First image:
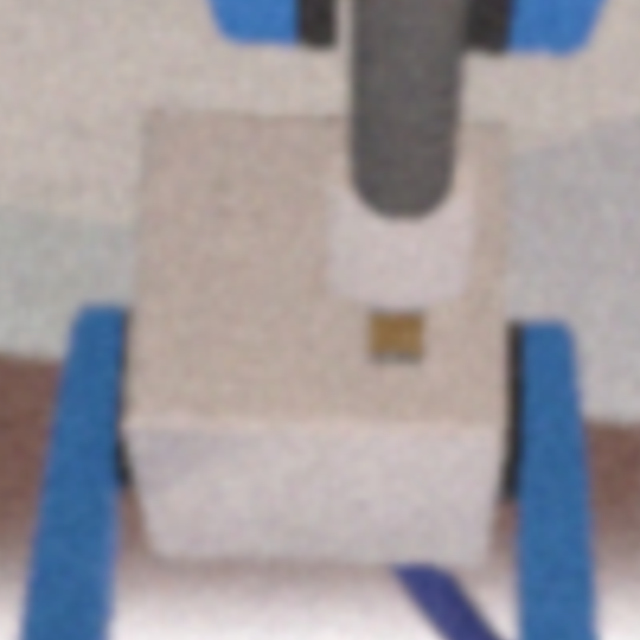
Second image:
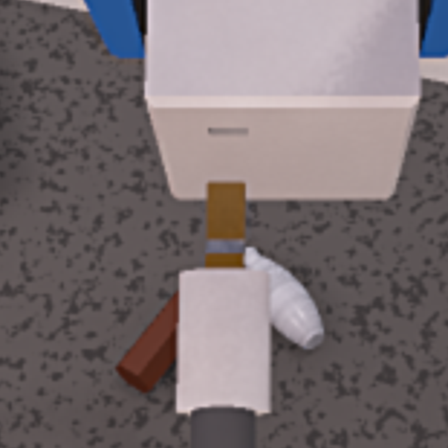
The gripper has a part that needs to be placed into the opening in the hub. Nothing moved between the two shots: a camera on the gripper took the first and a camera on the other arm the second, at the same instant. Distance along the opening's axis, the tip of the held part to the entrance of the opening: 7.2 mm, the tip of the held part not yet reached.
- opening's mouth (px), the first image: (395, 353)
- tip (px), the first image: (395, 344)
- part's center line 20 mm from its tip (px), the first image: (401, 208)
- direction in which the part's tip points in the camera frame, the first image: [-0.01, 0.26, 0.97]
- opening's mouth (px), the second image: (228, 131)
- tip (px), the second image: (226, 184)
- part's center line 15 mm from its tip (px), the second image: (224, 322)
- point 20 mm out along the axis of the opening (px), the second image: (226, 308)
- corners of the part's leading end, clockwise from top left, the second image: (207, 181), (245, 181), (245, 186), (208, 186)
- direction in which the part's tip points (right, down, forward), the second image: [0.00, -0.98, 0.22]
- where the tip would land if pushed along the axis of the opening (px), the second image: (227, 120)
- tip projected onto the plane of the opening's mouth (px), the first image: (394, 386)

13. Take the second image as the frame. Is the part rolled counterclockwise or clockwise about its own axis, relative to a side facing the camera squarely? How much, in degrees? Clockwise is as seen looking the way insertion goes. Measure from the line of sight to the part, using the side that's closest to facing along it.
Unclear from this view: probably between 21 degrees clockwise and 15 degrees counterclockwise. A closer look or another angle would help.

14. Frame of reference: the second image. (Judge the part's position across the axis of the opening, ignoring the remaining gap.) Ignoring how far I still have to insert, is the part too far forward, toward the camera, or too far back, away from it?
It's too far forward.

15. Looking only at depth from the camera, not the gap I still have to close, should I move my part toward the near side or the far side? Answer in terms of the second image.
Toward the far side.

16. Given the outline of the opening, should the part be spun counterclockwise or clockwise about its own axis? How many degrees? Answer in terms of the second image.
Can't tell exactly from this view: somewhere between 12 degrees clockwise and 19 degrees counterclockwise. I'd look again from closer, or from another side.

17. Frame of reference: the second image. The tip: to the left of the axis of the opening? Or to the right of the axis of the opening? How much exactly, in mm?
0.1 mm left

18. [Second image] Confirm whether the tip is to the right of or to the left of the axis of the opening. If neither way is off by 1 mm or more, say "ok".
ok
